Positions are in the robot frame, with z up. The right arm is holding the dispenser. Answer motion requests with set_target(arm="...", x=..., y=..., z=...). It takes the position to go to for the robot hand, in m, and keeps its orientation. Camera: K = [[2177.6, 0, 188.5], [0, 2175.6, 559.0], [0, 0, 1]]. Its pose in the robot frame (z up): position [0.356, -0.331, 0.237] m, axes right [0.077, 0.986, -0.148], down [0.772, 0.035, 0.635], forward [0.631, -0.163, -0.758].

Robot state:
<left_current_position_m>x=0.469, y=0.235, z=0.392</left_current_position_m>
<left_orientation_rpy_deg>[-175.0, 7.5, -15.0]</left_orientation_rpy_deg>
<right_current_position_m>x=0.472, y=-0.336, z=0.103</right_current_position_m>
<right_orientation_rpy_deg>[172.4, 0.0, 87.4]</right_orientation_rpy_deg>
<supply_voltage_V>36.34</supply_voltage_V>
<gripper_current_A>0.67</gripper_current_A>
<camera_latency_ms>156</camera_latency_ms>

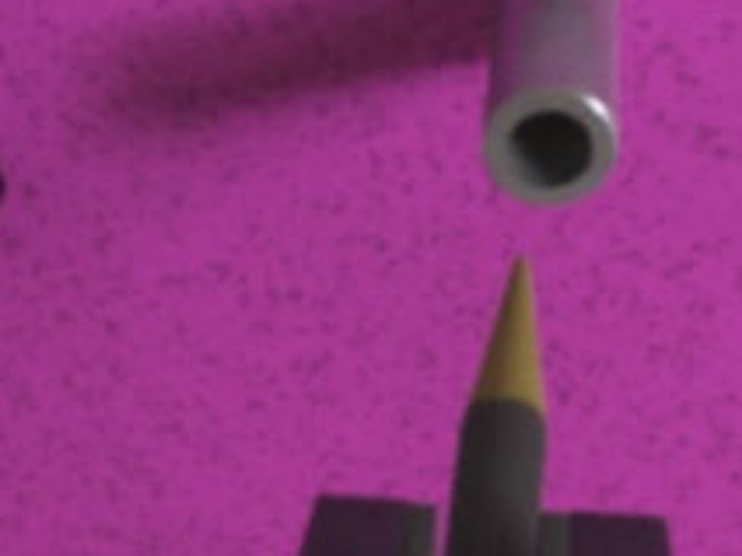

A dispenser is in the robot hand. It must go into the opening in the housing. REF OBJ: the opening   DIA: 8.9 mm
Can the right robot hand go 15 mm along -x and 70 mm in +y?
set_target(arm="right", x=0.457, y=-0.266, z=0.103)
